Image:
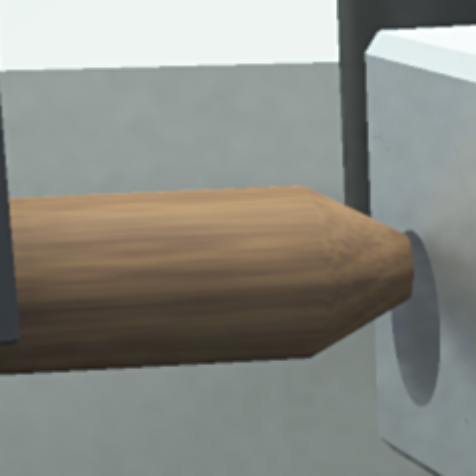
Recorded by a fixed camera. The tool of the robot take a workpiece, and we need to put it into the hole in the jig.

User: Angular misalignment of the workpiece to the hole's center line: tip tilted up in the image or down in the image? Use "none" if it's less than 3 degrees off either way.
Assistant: none
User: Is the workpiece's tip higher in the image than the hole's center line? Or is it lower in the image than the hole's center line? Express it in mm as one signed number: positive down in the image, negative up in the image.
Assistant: -5.1
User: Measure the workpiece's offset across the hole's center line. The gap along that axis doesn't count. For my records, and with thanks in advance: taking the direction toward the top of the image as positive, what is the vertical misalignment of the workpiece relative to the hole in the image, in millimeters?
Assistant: +5.1 mm
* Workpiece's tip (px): (405, 267)
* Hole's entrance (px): (415, 318)
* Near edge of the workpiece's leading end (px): (413, 266)
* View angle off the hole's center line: 74 degrees
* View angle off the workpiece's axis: 76 degrees
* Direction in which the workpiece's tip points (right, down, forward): [0.97, -0.06, 0.23]
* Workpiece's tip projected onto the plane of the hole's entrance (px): (418, 266)
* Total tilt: 2 degrees
